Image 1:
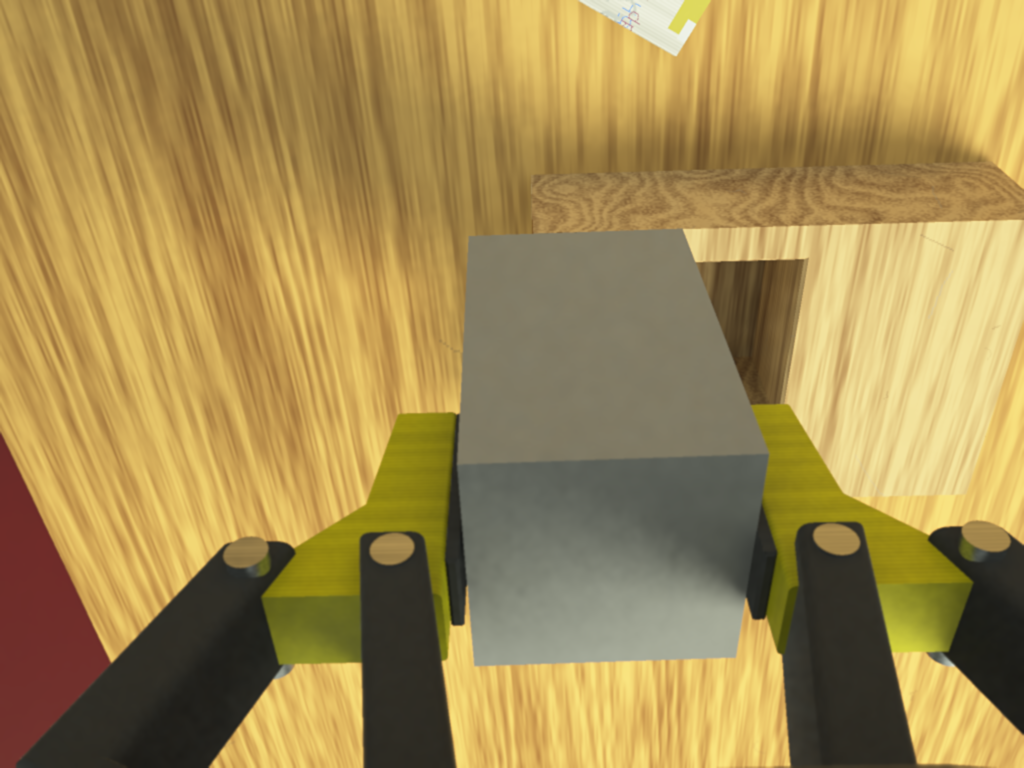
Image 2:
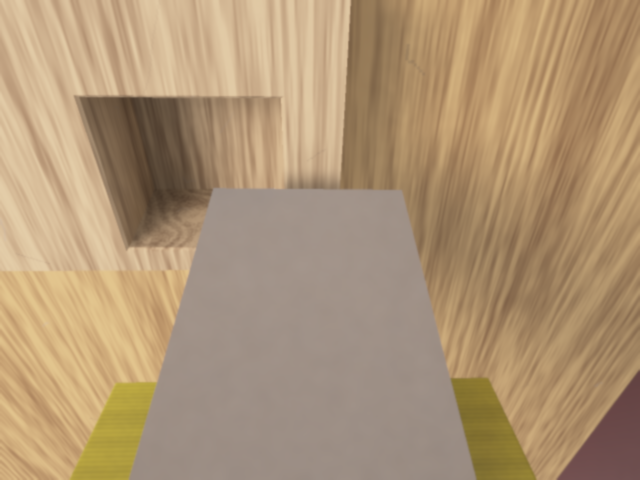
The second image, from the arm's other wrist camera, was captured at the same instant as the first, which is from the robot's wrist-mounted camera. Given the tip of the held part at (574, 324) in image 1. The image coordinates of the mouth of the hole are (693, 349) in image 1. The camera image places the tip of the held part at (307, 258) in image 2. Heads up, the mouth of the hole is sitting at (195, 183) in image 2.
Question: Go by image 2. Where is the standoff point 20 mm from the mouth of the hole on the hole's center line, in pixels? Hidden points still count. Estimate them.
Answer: (173, 254)
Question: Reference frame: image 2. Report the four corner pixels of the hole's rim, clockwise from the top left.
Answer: (77, 98), (280, 99), (286, 248), (128, 249)
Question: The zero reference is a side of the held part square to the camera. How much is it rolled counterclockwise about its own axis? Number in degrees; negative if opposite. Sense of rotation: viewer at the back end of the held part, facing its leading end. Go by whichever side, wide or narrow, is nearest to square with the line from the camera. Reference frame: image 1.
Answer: -7.2
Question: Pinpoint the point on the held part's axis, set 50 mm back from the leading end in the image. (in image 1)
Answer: (606, 551)
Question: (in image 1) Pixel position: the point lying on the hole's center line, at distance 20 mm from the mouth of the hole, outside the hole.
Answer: (714, 419)
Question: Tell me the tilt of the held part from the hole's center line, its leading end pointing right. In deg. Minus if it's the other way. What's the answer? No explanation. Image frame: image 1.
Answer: -0.9
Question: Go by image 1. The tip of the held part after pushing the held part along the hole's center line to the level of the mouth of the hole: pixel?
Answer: (571, 296)
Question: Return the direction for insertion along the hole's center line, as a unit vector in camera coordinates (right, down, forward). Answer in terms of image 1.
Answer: [0.00, -0.57, 0.82]
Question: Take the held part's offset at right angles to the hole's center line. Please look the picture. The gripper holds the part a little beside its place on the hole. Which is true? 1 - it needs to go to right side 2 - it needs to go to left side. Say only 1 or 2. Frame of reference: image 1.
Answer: 1
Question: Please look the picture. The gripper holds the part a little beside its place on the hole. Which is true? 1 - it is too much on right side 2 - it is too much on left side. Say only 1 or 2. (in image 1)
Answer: 2
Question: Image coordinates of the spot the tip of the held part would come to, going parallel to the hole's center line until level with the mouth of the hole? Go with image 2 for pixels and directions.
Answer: (307, 228)
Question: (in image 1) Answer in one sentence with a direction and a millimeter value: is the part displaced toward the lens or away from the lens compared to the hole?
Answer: It is displaced 15.4 mm toward the lens.
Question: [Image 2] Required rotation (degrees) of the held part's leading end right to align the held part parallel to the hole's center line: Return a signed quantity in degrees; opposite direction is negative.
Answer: -0.9
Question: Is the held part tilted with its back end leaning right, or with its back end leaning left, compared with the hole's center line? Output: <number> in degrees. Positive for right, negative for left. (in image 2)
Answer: -0.9
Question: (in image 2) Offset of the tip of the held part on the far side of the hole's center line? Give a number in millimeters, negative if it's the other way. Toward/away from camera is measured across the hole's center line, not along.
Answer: 7.2
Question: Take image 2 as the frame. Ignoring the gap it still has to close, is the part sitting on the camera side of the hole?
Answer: No
